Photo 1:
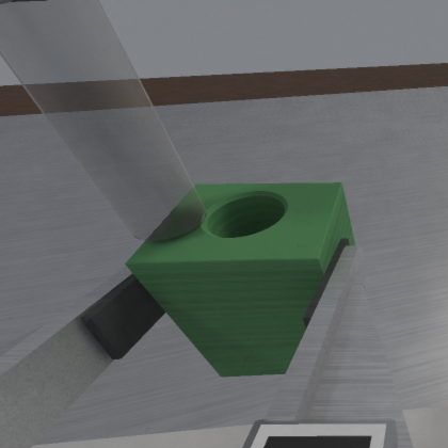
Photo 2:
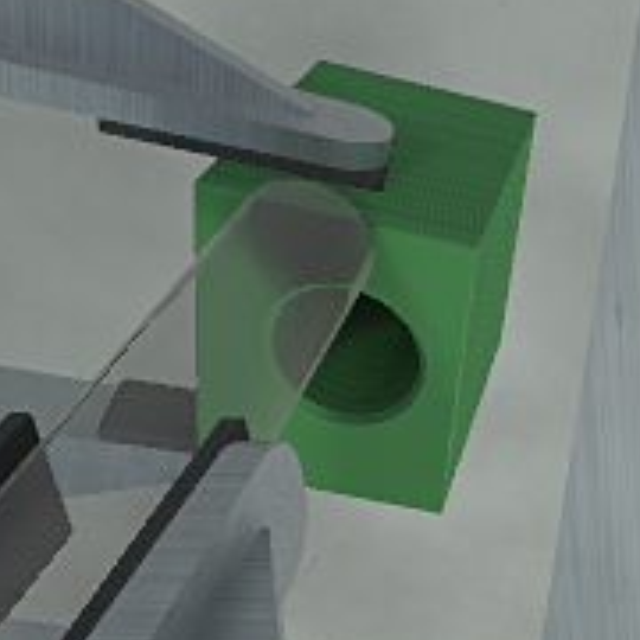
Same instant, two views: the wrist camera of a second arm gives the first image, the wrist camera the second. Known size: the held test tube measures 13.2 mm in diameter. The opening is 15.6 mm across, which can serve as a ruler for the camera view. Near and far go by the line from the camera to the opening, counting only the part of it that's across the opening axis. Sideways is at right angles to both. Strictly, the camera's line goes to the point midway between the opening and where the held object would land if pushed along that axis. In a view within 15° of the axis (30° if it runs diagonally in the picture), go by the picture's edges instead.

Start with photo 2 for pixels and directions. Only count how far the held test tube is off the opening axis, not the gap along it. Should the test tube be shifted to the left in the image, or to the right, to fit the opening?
It should be shifted to the right.

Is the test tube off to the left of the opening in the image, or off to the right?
It's off to the left.

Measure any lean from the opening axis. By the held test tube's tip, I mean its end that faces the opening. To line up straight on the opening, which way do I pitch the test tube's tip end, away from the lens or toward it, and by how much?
Away from the lens, 2.0°

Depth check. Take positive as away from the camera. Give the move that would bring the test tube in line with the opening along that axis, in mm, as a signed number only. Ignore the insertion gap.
+10.4
